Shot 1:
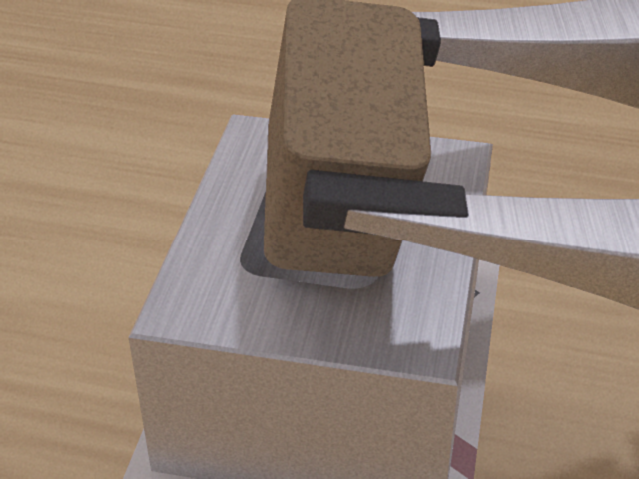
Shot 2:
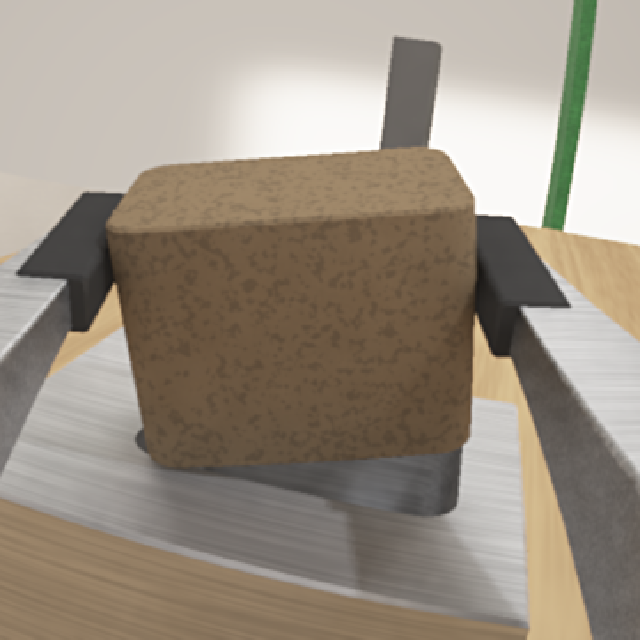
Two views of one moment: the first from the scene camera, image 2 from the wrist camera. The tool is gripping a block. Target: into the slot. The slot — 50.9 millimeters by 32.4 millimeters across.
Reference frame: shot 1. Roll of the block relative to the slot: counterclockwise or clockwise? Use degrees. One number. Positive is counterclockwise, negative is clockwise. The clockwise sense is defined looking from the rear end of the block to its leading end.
13
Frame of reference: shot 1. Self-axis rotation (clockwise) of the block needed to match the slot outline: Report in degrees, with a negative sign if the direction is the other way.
13
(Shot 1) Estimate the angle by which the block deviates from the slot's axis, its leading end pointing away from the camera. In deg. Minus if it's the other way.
11
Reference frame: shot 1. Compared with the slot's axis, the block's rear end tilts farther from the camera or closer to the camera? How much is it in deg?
11° closer
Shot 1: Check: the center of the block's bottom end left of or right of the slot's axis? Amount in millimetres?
1 mm right
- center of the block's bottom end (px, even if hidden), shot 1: (328, 191)
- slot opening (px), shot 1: (326, 211)
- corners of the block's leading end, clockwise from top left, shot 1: (269, 112), (384, 124), (393, 278), (264, 267)
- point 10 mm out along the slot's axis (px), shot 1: (326, 178)
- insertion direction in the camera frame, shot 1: [0.01, 0.76, 0.65]
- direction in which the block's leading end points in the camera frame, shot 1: [-0.15, 0.61, 0.78]
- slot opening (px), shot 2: (306, 441)
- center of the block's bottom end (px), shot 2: (308, 407)
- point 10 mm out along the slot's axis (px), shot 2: (314, 386)
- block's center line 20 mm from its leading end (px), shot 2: (299, 295)
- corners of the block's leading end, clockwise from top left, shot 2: (175, 368), (443, 352), (472, 450), (147, 467)
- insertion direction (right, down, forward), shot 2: [-0.11, 0.97, 0.20]
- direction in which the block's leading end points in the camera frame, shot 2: [0.09, 0.94, 0.34]
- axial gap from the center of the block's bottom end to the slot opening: 6 mm
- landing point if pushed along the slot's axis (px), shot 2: (303, 443)
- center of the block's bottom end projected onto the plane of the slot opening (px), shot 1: (328, 212)
